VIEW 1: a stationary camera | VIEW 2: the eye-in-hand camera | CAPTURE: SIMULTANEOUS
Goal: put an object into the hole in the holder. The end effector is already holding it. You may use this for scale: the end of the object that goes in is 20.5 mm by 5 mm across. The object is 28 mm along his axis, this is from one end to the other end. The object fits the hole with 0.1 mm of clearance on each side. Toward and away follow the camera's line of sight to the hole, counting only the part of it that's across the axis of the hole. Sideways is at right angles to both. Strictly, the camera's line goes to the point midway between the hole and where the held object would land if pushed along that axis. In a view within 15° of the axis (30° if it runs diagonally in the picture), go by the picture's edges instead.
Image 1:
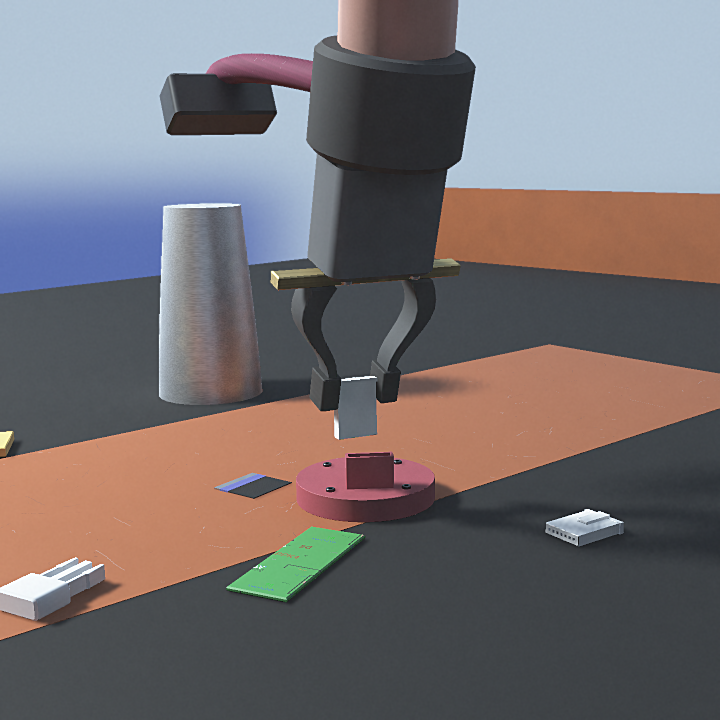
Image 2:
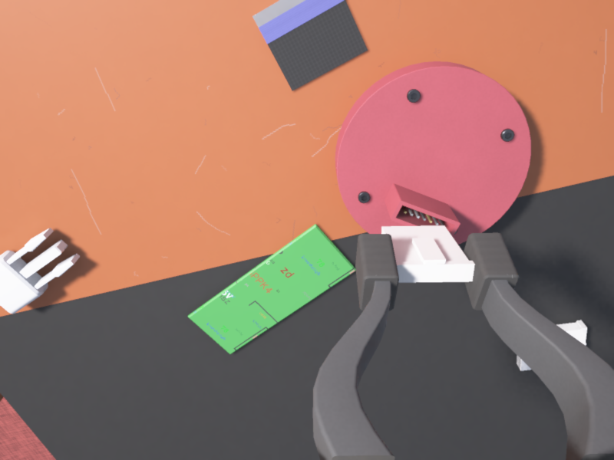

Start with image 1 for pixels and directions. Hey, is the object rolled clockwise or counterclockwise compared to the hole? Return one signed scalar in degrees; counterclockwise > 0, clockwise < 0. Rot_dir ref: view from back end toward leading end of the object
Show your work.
Across its leading end, its midline runs from [336, 439] to [375, 433]
Matched to the hole, that would run from [335, 437] to [377, 435]
So it's rolled about 22° counterclockwise
Answer: +22

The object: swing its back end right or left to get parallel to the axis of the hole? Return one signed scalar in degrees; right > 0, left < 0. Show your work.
Leading end at [356, 436]
20 mm back along its center line: [354, 395]
If it were straight, that would be at [355, 396]
The difference has a component of 0.6 px left
At about 2.08 px/mm, that's 0.6 / 2.08 = 0.3 mm
Its back end leans asin(0.3 / 20) = 1° that way, so its leading end points right
Answer: +1

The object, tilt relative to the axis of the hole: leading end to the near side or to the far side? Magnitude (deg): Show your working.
If it were straight, the object would be seen about 74° from end-on
It's seen about 78° from end-on
Its back end leans 78 - 74 = 4° to the far side, so its leading end points to the near side
Answer: 4° to the near side

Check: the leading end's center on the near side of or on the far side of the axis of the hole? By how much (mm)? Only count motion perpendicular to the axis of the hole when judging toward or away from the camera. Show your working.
Image 1: leading end at [356, 436], hole at [369, 454]
Image 2: leading end at [412, 232], hole at [425, 221]
Let g be the gap along the axis, d the offset away from image 1's camera, and s the offset to the right in image 1
s ≈ -6.3 mm
In image 1 it looks 8.9 mm out along the axis: 0.96 g + 0.29 d = 8.9
In image 2 it looks -5.4 mm across the axis (right is positive): 0.82 d + 0.58 s = -5.4
Solving: g = 9.9 mm, d = -2.1 mm
Answer: 2.1 mm to the near side

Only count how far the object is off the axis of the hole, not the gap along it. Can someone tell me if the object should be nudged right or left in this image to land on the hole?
It should be nudged right.

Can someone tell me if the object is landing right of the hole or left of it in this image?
It's landing left of it.
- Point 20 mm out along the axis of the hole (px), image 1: [368, 415]
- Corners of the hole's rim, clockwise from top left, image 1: [347, 454], [389, 452], [390, 455], [348, 457]
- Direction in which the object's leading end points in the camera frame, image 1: [0.03, 0.99, 0.14]
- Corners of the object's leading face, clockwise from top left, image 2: [381, 226], [444, 225], [442, 239], [381, 240]
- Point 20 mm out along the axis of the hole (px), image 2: [439, 249]
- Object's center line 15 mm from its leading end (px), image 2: [423, 252]
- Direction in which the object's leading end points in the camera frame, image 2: [-0.02, -0.39, 0.92]
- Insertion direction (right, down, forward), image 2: [0.00, -0.45, 0.89]
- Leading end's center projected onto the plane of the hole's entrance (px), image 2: [406, 219]
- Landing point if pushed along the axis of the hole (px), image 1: [356, 456]
